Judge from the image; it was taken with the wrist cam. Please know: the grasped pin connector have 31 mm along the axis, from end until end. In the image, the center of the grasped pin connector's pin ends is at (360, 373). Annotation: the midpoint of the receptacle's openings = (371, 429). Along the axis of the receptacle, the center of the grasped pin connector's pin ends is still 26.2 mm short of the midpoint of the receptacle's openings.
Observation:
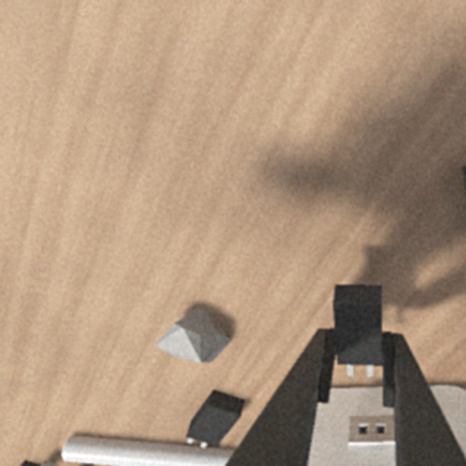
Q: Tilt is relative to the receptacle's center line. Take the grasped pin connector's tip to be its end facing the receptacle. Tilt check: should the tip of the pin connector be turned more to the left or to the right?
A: right
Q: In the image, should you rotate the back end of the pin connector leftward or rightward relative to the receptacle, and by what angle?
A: Leftward, 6°
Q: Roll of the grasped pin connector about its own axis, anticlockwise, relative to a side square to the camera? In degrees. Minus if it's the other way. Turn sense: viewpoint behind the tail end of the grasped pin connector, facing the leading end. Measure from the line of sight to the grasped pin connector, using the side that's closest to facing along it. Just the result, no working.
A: -5
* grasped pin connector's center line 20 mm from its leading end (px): (358, 323)
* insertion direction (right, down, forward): [0.12, 0.79, 0.60]
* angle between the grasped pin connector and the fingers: 63 deg
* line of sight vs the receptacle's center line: 30 deg
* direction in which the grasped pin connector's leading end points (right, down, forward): [0.02, 0.80, 0.60]
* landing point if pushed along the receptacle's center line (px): (372, 426)
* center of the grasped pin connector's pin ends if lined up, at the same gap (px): (360, 375)
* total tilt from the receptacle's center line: 6 deg
